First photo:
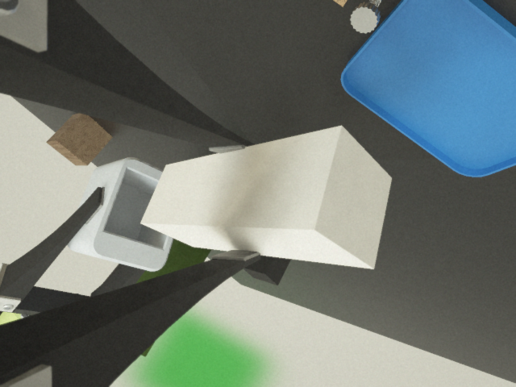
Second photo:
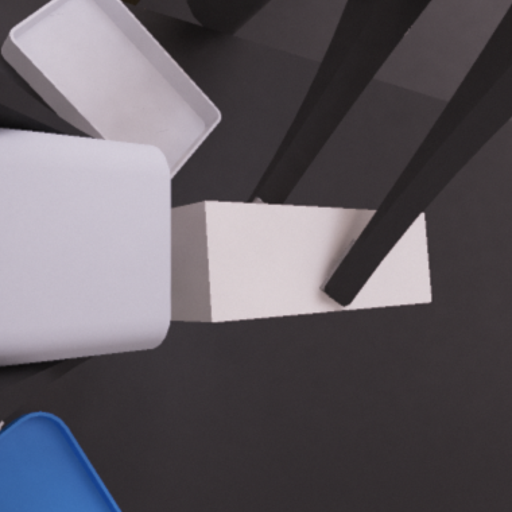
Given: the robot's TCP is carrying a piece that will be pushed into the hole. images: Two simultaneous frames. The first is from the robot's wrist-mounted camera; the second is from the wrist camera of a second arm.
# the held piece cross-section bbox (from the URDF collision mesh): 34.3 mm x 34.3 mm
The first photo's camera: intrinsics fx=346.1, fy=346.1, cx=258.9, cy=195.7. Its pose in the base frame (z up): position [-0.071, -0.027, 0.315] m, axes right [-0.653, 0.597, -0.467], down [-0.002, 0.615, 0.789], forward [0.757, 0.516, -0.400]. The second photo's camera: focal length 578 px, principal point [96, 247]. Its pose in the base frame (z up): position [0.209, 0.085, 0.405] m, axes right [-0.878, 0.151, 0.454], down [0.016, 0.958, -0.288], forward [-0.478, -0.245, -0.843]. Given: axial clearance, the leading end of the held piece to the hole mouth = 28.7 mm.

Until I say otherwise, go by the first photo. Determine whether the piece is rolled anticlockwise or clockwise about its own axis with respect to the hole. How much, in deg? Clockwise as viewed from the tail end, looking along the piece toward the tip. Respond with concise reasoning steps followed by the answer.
Across its tip, its midline runs from [168, 235] to [191, 179]
Matched to the hole, that would run from [170, 236] to [189, 178]
So it's rolled about 5° clockwise
Answer: clockwise, 5°

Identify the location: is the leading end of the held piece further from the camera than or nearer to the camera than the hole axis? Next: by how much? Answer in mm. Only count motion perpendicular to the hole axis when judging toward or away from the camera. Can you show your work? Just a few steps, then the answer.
The first photo: tip at [179, 206], hole at [146, 209]
The second photo: tip at [170, 264], hole at [96, 246]
Let g be the gap along the axis, d the offset away from the first photo's camera, and s the offset downward in the first photo
s ≈ -1.0 mm
In the first photo it looks 17.8 mm out along the axis: 0.42 g + 0.91 d + 0.01 s = 17.8
In the second photo it looks 22.7 mm out along the axis: 0.85 g - 0.19 d + 0.49 s = 22.7
Solving: g = 28.7 mm, d = 6.3 mm
Answer: further, 6.3 mm

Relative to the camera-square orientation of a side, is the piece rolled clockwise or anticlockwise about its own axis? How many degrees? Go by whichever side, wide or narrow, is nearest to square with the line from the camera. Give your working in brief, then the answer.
Across its tip, its midline runs from [168, 235] to [191, 179]
Square to the camera, that would run from [180, 237] to [178, 176]
So it's rolled about 27° clockwise
Answer: clockwise, 27°

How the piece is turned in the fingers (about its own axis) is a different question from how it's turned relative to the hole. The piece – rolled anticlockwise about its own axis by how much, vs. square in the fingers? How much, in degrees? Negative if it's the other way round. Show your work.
Across its tip, its midline runs from [168, 235] to [191, 179]
Square in the fingers, that would run from [180, 237] to [179, 176]
So it's rolled about 26° clockwise
Answer: -26
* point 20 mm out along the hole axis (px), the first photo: [161, 209]
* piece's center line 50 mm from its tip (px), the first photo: [236, 204]
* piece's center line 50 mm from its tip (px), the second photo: [281, 262]
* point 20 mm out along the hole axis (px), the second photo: [154, 246]
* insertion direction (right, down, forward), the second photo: [-0.85, 0.00, -0.52]
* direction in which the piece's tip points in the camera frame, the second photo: [-0.85, 0.00, -0.52]
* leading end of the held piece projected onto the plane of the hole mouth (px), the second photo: [90, 266]
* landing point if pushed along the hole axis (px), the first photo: [156, 207]
